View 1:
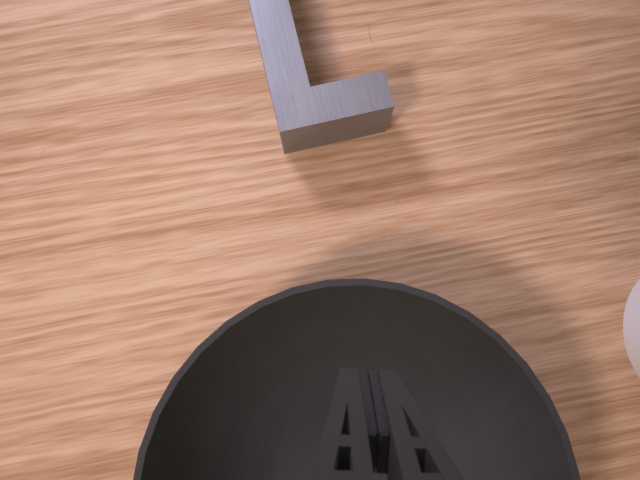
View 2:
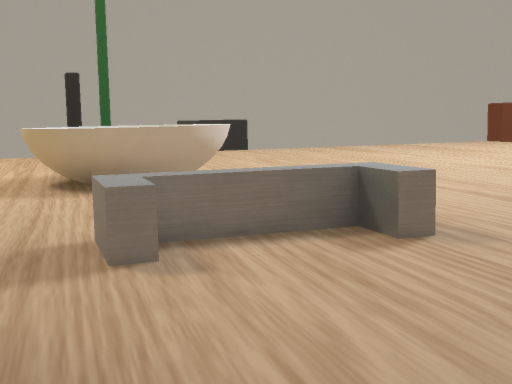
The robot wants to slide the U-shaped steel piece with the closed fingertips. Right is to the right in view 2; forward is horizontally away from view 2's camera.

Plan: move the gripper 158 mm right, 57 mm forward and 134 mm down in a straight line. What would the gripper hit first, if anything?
The U-shaped steel piece
